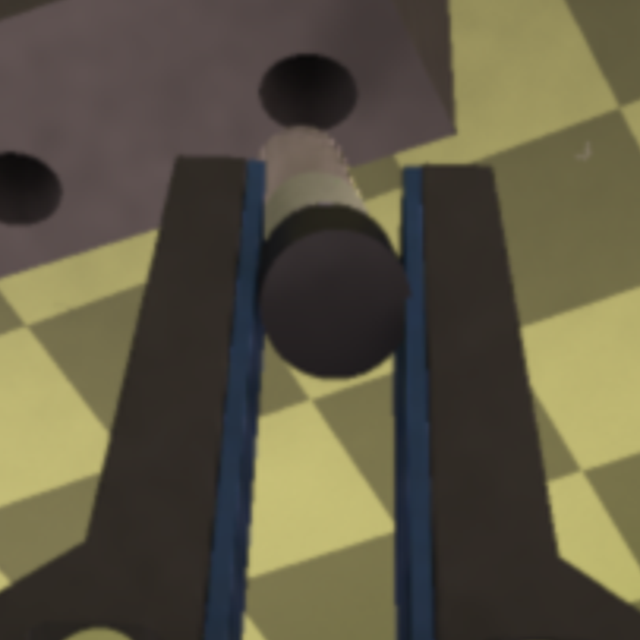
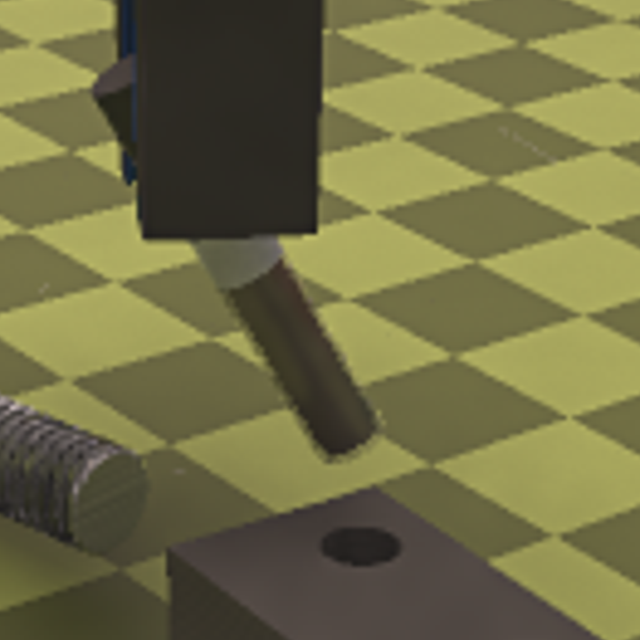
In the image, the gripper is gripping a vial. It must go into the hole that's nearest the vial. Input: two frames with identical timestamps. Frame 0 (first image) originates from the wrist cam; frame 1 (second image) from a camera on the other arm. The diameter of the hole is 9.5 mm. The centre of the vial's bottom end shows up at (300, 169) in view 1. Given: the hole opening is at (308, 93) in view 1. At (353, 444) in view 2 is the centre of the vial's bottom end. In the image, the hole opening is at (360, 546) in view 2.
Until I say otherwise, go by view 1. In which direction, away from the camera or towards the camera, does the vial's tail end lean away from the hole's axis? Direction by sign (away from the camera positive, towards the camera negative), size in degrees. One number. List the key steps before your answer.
Tip at (300, 169)
30 mm back along its center line: (319, 241)
If it were straight, that would be at (286, 419)
The difference has a component of 143.1 px towards the camera
At about 9.87 px/mm, that's 143.1 / 9.87 = 14.5 mm
Its tail end leans asin(14.5 / 30) = 29° that way, so its tip points away from the camera
Final answer: -29

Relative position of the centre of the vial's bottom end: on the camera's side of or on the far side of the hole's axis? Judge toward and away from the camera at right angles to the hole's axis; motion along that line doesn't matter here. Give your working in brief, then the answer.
View 1: tip at (300, 169), hole at (308, 93)
View 2: tip at (353, 444), hole at (360, 546)
Let g be the gap along the axis, d the offset away from view 1's camera, and s the offset to the right in view 1
s ≈ -0.4 mm
In view 1 it looks 6.9 mm out along the axis: 0.6 g + 0.8 d = 6.9
In view 2 it looks 11.2 mm out along the axis: 0.88 g + 0.08 d + 0.47 s = 11.2
Solving: g = 13.0 mm, d = -1.2 mm
Final answer: camera's side

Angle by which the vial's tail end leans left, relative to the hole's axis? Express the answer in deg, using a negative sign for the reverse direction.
-3
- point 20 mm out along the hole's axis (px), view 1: (300, 231)
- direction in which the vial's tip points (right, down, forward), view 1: [-0.07, -0.03, 1.00]
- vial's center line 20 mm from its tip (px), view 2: (266, 297)
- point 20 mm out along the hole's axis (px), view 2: (365, 385)
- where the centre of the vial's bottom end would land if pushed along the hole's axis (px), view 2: (350, 548)
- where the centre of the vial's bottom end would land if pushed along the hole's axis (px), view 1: (305, 83)

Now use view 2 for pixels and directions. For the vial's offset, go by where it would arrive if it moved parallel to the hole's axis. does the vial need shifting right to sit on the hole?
yes

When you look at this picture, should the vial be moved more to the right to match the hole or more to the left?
right

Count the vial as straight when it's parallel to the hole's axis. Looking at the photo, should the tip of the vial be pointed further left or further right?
It should be pointed further left.

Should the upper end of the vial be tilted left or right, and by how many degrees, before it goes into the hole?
Right, 29 degrees
